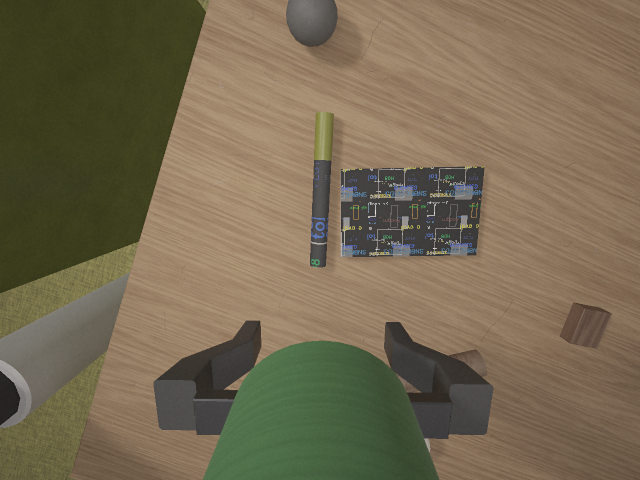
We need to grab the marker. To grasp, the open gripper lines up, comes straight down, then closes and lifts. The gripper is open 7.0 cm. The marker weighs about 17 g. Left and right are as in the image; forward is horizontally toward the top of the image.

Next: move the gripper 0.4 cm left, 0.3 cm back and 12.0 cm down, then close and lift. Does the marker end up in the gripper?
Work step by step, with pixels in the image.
Open fingertips: (282, 271) and (355, 272)
Their height above the table: 1.9 cm
Way in: clear.
Between the pads: nothing. They close 0.2 cm short of it.
Answer: No.

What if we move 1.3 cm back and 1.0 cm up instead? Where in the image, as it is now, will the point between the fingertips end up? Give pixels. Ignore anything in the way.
(322, 365)

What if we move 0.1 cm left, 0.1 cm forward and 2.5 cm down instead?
(320, 313)
